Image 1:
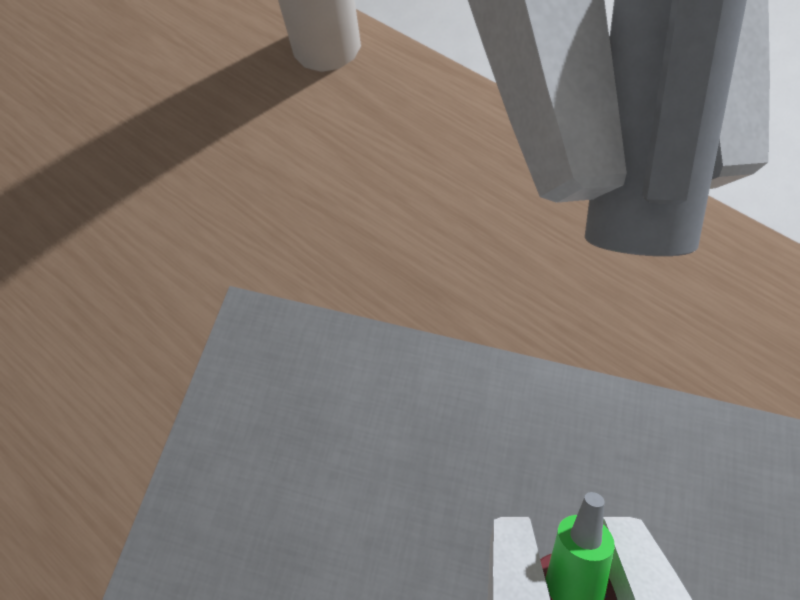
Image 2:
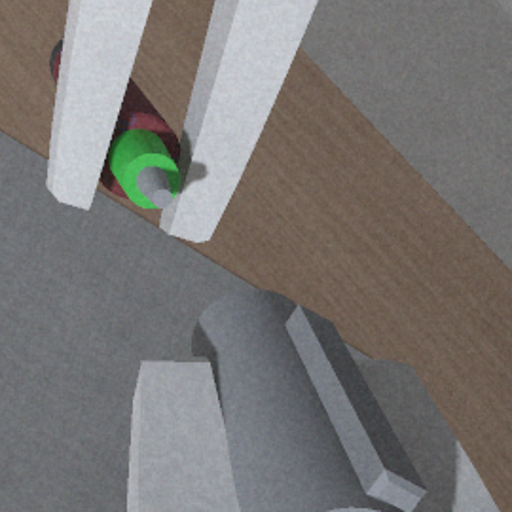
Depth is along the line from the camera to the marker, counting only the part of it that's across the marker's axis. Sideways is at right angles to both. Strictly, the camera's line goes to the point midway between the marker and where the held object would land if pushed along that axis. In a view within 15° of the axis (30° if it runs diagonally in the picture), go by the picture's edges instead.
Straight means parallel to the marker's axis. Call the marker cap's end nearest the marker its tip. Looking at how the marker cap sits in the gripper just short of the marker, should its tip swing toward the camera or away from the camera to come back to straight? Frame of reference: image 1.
Its tip should swing 7° away from the camera.
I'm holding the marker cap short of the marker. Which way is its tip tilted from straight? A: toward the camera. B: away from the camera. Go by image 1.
A
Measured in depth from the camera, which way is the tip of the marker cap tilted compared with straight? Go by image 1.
Toward the camera
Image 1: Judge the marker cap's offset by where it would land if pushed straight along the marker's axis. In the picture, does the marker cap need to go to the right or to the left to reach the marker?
It needs to go to the right.
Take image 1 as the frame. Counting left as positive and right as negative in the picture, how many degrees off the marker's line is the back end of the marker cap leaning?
3°
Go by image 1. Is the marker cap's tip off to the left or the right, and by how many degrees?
The right, 3°
